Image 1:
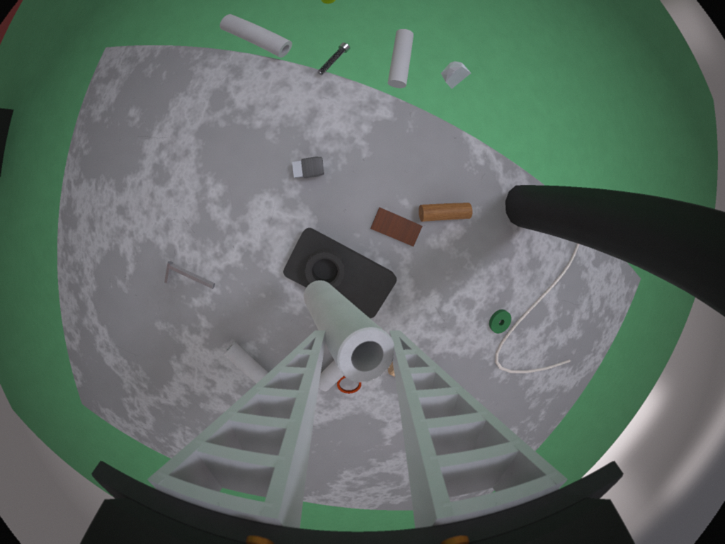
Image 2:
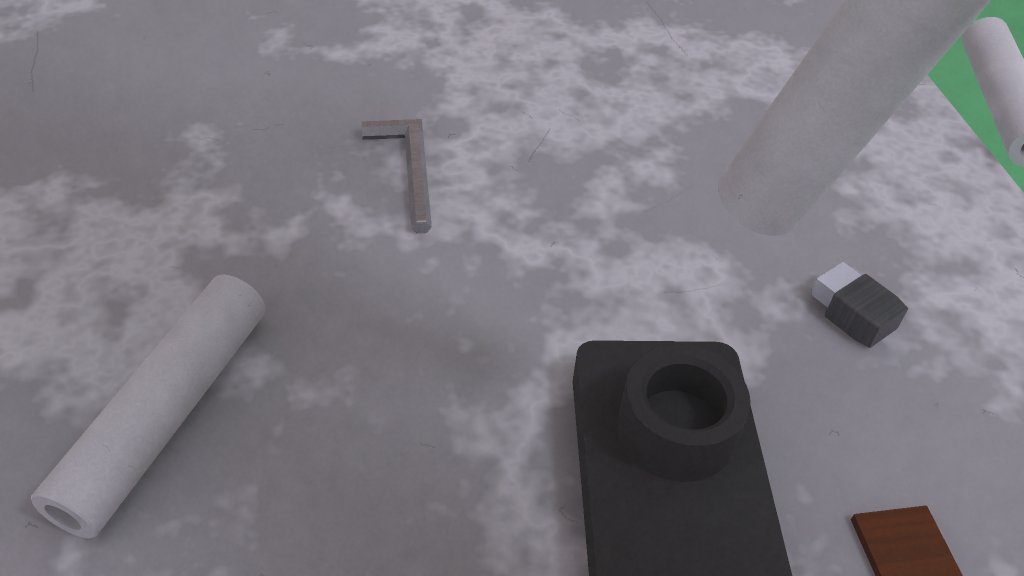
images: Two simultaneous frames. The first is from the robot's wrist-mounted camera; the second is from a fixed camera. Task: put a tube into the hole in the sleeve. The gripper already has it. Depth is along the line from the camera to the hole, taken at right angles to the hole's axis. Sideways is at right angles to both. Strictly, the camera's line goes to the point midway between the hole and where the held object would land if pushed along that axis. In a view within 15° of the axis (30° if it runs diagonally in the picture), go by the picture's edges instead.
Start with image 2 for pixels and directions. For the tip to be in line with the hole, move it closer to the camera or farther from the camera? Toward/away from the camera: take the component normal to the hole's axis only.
Closer
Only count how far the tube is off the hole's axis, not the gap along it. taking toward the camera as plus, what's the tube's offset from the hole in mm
-4 mm
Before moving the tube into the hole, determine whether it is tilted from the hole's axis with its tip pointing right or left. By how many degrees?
15 degrees left
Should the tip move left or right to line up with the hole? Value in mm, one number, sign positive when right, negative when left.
-3
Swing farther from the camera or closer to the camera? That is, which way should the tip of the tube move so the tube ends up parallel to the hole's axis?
Closer
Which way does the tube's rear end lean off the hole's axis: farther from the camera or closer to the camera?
Closer
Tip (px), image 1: (319, 296)
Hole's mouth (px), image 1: (324, 271)
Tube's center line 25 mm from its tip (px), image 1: (326, 305)
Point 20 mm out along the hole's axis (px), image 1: (323, 277)
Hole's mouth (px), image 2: (688, 392)
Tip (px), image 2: (759, 199)
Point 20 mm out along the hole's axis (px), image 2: (699, 353)
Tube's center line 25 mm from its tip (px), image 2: (809, 134)
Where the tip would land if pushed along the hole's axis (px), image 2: (699, 386)
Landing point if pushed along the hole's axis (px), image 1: (324, 267)
